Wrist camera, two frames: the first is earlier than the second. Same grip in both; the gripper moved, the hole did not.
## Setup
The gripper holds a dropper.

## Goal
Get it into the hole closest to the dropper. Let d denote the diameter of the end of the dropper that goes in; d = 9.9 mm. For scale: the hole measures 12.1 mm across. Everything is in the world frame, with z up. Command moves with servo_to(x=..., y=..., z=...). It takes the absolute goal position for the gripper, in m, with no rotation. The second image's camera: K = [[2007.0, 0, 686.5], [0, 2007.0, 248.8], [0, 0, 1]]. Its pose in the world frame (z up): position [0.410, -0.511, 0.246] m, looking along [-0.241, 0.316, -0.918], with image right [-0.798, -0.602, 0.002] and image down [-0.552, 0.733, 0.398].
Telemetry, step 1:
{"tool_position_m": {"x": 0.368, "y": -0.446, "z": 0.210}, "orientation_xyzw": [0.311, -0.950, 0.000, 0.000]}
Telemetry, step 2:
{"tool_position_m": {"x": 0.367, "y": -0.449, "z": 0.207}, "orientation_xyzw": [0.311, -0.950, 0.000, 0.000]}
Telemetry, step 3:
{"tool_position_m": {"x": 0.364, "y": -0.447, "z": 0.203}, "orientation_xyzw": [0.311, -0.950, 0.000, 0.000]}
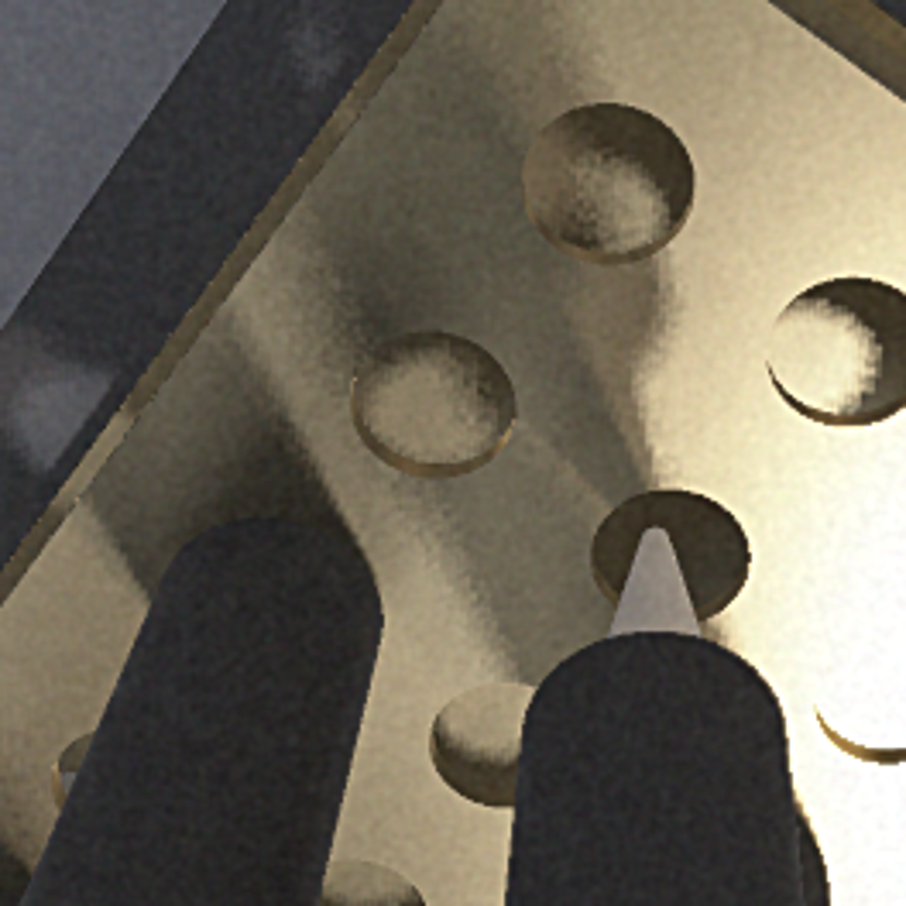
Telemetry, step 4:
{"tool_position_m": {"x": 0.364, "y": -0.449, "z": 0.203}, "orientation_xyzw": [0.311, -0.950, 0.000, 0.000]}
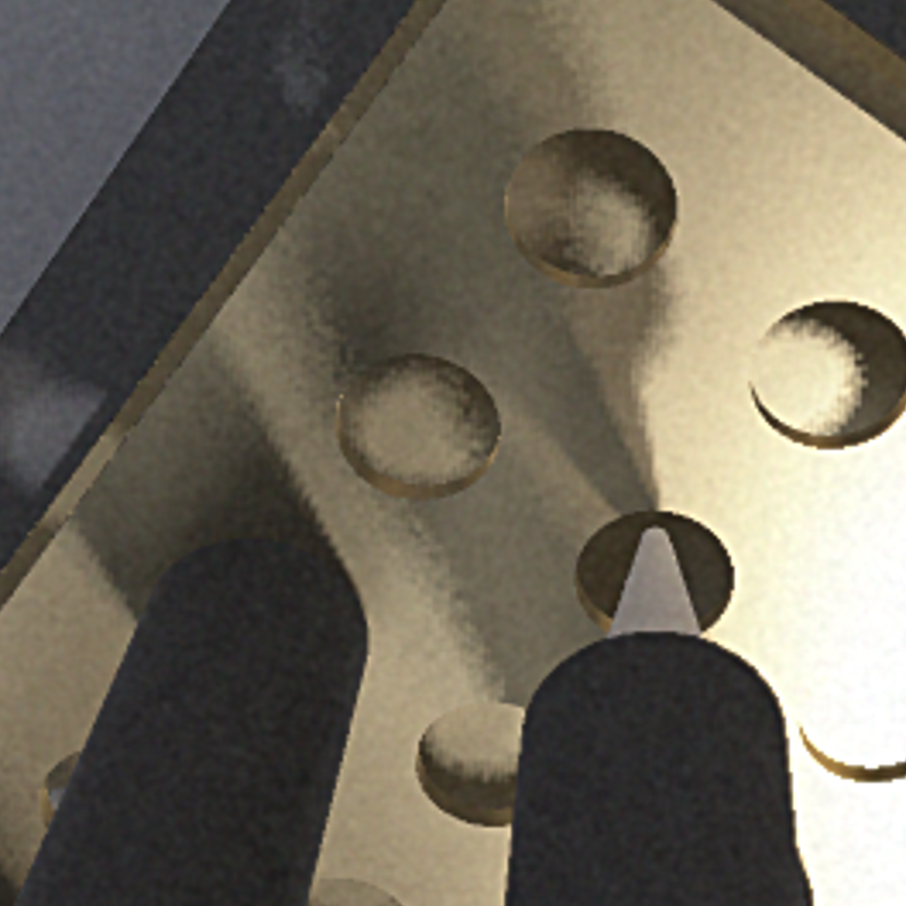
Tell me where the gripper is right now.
{"x": 0.364, "y": -0.449, "z": 0.203}
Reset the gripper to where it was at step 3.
servo_to(x=0.364, y=-0.447, z=0.203)
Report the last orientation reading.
[0.311, -0.950, 0.000, 0.000]
